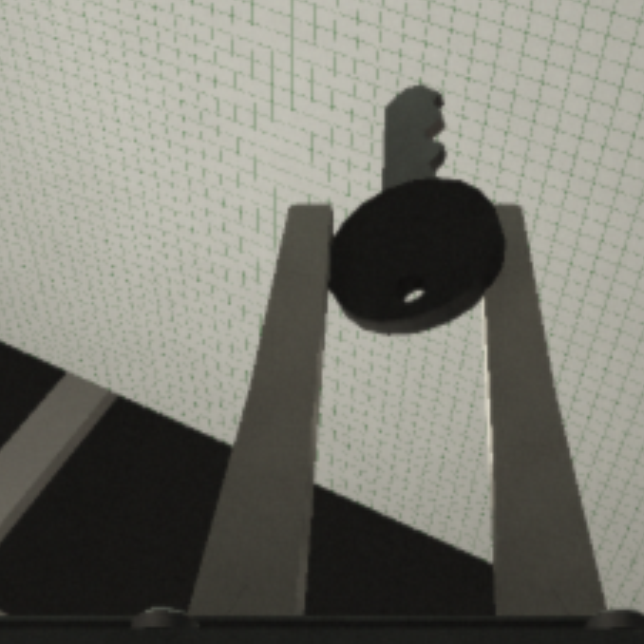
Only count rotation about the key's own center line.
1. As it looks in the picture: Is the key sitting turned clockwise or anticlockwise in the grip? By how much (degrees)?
Anticlockwise, 18 degrees

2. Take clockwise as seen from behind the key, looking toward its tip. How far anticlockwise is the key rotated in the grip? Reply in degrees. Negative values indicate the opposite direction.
18

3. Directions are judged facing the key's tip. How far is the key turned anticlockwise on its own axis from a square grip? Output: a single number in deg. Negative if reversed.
-18
